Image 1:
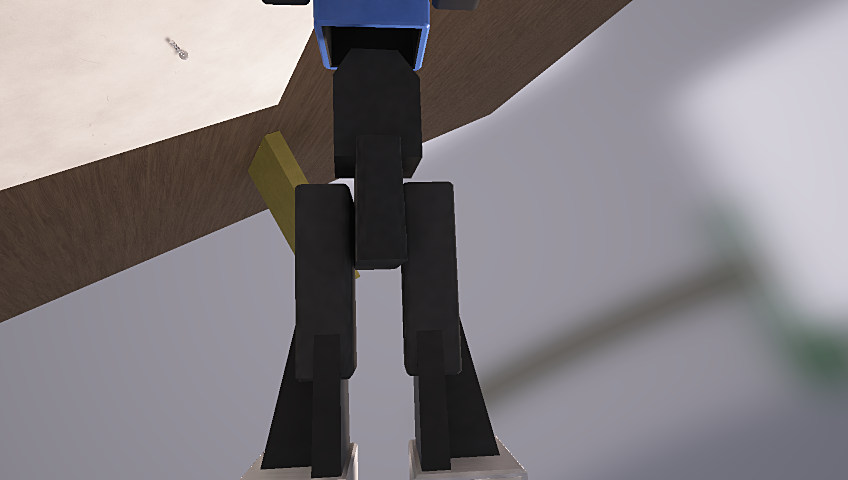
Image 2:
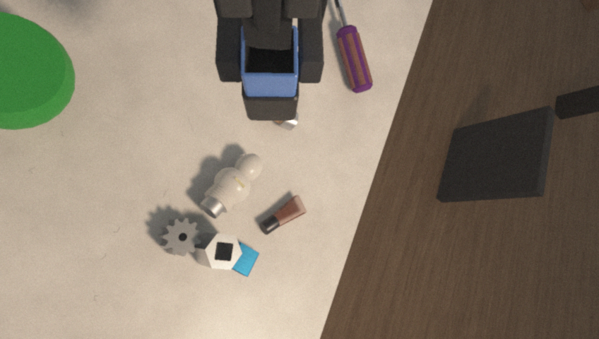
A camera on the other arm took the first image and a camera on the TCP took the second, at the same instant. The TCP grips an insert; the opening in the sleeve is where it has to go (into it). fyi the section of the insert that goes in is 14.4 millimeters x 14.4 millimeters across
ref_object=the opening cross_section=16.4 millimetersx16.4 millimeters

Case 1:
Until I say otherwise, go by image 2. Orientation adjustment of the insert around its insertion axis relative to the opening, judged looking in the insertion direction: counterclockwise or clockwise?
counterclockwise

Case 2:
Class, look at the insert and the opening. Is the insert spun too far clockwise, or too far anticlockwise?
clockwise

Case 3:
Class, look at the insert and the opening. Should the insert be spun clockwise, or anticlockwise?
anticlockwise

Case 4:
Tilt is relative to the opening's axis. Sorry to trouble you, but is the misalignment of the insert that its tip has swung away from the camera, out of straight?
No

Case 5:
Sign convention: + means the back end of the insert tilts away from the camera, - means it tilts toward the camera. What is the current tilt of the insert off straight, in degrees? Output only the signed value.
+3

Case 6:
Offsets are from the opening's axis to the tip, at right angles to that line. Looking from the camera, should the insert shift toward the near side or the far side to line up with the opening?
Near side

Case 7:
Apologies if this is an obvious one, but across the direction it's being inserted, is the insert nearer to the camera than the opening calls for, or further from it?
further

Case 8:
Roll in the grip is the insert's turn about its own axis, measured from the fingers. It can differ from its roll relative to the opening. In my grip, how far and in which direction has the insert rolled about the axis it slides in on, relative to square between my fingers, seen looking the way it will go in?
5° clockwise

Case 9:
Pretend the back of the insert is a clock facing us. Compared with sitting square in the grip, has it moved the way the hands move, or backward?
It has moved the way the hands move, 5°.
